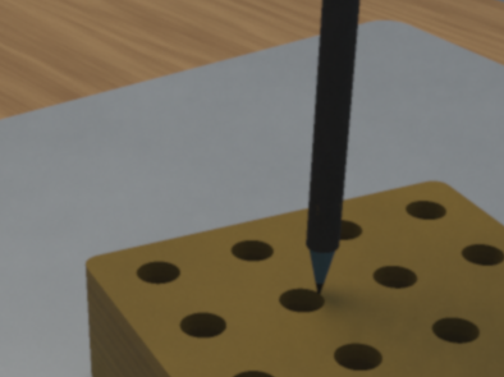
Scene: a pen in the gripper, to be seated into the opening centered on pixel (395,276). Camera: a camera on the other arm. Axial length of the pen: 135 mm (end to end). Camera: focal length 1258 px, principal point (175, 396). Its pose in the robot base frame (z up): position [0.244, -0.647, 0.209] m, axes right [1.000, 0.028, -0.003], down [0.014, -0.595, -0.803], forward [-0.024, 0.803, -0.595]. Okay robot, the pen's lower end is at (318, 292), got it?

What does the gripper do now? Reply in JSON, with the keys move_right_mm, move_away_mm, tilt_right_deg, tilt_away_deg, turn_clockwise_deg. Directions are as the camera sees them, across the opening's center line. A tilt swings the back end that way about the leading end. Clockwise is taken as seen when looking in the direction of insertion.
{"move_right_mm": 19.2, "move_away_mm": 11.4, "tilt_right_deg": 0, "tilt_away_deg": 0, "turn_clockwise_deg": 0}

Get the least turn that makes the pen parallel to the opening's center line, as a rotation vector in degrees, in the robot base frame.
[0, 0, 0]

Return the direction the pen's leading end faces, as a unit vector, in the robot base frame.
[0.00, 0.00, -1.00]

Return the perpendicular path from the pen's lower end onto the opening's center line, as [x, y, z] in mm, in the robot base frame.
[20.6, 8.7, 0.0]

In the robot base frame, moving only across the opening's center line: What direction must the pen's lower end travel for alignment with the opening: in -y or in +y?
+y
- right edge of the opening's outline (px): (417, 278)
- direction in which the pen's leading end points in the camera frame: [0.00, 0.80, 0.60]
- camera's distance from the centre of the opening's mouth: 33.8 cm

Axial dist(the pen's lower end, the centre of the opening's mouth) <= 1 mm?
yes
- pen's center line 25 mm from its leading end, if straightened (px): (325, 206)
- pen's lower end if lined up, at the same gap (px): (395, 276)
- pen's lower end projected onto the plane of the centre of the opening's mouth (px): (318, 293)
